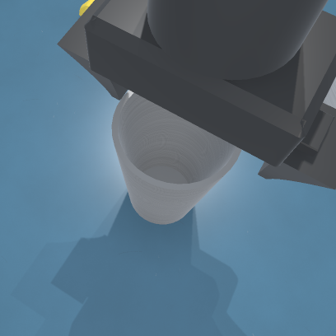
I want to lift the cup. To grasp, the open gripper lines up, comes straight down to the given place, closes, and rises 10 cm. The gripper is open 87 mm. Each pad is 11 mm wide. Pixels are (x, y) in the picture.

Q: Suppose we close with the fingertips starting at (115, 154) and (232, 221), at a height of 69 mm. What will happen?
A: A finger hits the cup on the way in.
